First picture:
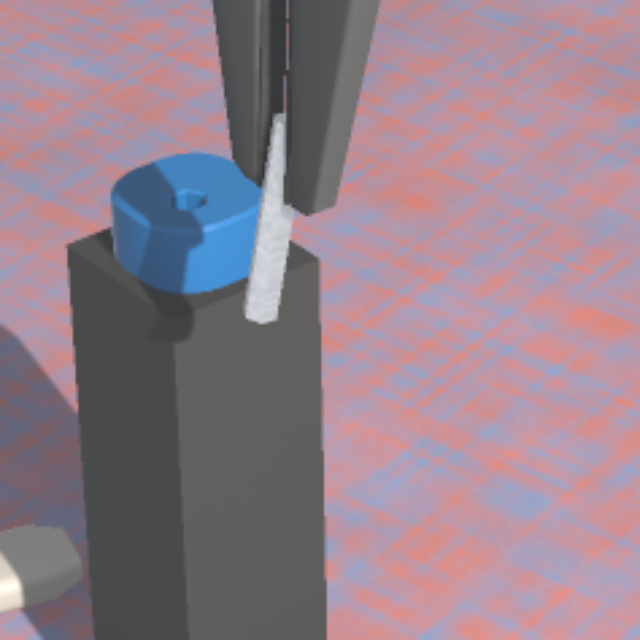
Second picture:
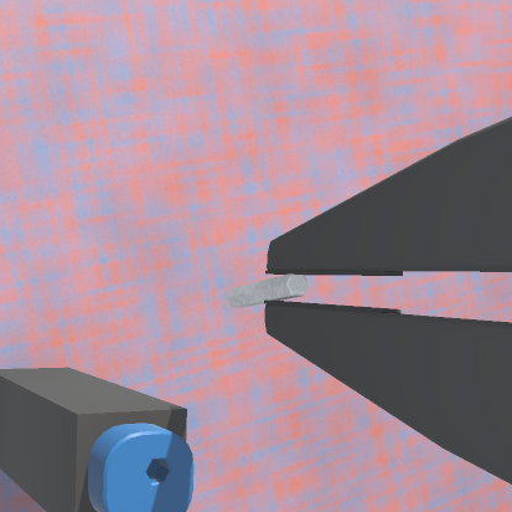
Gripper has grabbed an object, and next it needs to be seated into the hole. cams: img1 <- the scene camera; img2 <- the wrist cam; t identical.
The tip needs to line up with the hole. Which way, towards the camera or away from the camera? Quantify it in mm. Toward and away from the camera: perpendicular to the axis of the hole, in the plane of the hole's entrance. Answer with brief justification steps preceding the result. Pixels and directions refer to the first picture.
The first picture: tip at [259, 315], hole at [187, 199]
The second picture: tip at [236, 298], hole at [158, 471]
Let g be the gap along the axis, d the offset away from the first picture's camera, and s the offset to the right in the first picture
s ≈ 9.9 mm
In the first picture it looks -16.7 mm out along the axis: 0.87 g + 0.5 d - 0.01 s = -16.7
In the second picture it looks -42.5 mm across the axis (down is positive): 1.0 d - 0.1 s = -42.5
Solving: g = 4.8 mm, d = -41.5 mm
=> Away, 41.5 mm

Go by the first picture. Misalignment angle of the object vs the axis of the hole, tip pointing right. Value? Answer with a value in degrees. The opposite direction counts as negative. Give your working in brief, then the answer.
Tip at [259, 315]
20 mm back along its center line: [279, 194]
If it were straight, that would be at [255, 192]
The difference has a component of 23.2 px right
At about 7.28 px/mm, that's 23.2 / 7.28 = 3.2 mm
Its back end leans asin(3.2 / 20) = 9° that way, so its tip points left
=> -9

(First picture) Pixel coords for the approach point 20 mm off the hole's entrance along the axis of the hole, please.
[182, 84]

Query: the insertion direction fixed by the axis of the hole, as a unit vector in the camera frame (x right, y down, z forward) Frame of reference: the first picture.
[0.02, 0.87, 0.49]

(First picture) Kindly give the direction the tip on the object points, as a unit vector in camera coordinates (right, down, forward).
[-0.14, 0.86, 0.50]

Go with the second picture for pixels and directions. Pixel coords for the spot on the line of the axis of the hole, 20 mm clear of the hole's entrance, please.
[197, 492]

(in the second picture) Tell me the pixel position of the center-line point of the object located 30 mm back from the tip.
[293, 285]

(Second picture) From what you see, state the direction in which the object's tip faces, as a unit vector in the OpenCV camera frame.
[-0.34, 0.07, 0.94]

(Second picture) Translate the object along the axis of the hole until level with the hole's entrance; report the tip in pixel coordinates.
[225, 297]

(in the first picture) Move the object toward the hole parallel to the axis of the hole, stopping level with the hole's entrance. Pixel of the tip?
[260, 344]

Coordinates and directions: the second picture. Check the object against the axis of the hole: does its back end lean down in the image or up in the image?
Up

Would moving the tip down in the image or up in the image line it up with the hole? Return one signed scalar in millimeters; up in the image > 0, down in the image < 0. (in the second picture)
-42.7

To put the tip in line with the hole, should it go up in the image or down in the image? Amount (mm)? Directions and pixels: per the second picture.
Down, 42.7 mm
